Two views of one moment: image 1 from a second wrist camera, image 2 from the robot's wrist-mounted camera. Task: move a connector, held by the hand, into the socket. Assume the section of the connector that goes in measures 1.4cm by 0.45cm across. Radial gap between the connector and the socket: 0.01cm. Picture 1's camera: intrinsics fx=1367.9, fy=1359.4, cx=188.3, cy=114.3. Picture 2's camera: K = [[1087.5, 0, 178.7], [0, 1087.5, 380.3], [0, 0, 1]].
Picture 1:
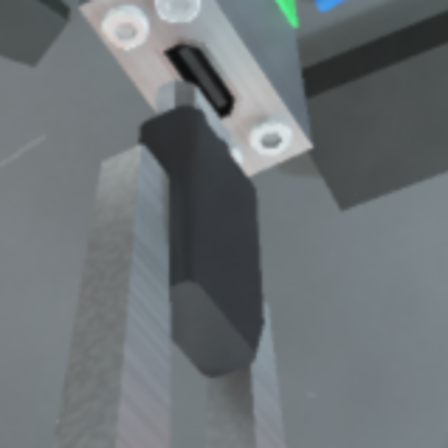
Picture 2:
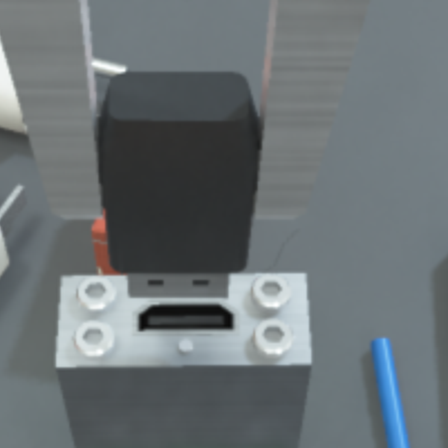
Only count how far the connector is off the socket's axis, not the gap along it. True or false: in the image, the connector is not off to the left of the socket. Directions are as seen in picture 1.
False

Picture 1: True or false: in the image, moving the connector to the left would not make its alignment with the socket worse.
False

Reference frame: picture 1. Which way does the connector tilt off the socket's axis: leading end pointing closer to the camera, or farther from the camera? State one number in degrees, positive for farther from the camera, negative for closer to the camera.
-2.3
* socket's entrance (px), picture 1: (203, 80)
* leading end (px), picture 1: (198, 115)
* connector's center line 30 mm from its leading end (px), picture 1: (200, 276)
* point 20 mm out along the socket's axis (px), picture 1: (208, 170)
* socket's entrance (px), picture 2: (185, 317)
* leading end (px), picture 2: (178, 285)
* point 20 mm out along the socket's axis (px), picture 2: (183, 234)
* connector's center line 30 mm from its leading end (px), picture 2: (178, 147)
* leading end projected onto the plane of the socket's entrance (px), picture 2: (179, 320)
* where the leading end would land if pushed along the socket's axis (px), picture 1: (196, 77)
